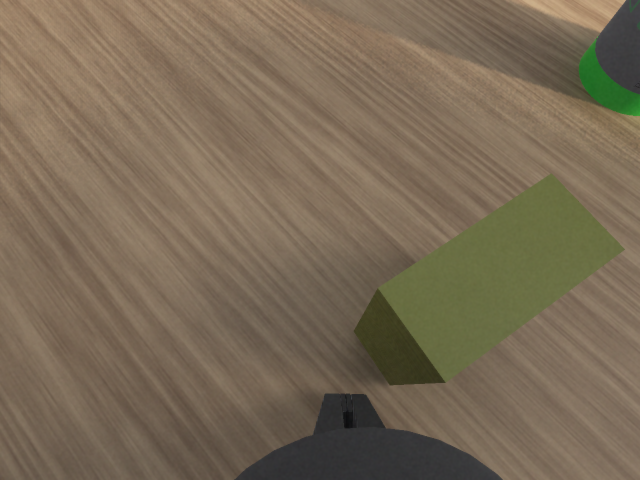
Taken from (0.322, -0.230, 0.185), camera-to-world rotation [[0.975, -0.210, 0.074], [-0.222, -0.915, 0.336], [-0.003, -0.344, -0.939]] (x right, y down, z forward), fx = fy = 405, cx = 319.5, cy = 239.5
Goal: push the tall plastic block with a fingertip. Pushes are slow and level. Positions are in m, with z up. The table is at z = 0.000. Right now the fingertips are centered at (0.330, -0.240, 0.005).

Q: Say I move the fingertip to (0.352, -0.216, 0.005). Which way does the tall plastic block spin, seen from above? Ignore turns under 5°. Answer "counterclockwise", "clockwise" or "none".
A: clockwise

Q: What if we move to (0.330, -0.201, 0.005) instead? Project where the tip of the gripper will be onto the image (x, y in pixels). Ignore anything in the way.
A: (324, 316)

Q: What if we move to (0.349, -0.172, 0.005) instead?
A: (350, 245)

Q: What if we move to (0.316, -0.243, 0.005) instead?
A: (313, 425)

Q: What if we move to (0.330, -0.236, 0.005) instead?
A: (342, 398)

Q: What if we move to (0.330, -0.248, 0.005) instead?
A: (349, 429)
